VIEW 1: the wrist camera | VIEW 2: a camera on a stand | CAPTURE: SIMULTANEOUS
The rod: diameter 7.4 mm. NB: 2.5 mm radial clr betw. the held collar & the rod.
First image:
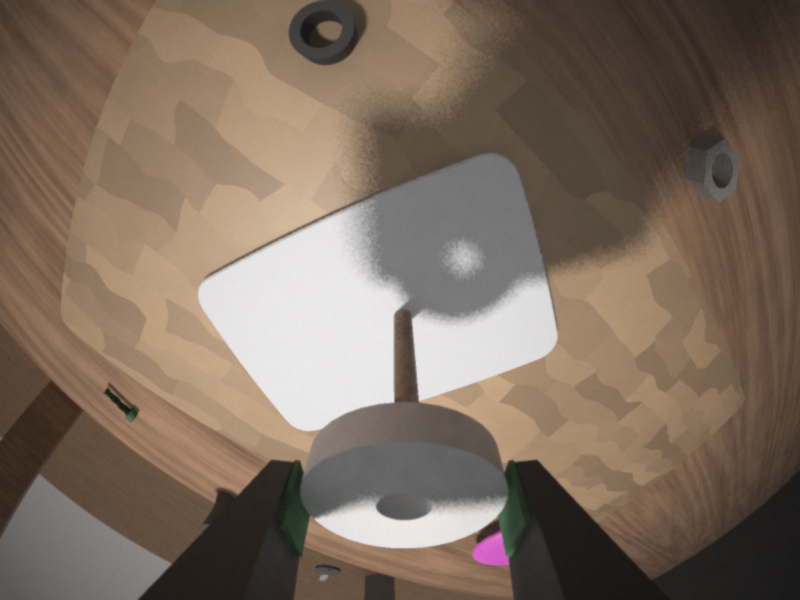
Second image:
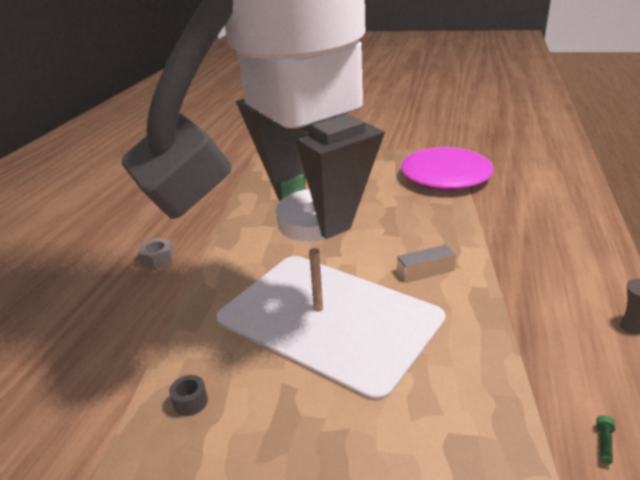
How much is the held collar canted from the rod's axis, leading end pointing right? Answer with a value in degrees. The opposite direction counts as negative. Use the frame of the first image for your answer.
1
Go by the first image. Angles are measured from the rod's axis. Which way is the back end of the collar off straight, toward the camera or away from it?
Toward the camera, by 2°.
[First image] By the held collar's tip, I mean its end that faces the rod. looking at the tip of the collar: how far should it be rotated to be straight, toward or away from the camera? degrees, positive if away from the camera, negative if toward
-2°
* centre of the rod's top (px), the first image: [406, 403]
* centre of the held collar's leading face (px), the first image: [404, 469]
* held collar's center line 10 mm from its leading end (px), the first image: [404, 503]
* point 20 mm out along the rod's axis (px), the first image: [409, 459]
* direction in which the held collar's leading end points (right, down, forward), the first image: [0.01, -0.44, 0.90]
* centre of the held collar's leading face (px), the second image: [313, 221]
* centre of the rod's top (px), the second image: [314, 250]
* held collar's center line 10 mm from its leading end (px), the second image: [311, 208]
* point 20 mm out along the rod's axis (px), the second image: [312, 225]
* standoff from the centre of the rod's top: 23 mm
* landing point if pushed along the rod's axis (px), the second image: [315, 251]
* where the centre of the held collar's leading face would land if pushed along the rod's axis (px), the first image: [402, 404]
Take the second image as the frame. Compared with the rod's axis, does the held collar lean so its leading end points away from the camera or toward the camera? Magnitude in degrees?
away, 2°
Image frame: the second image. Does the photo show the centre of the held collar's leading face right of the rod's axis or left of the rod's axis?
right
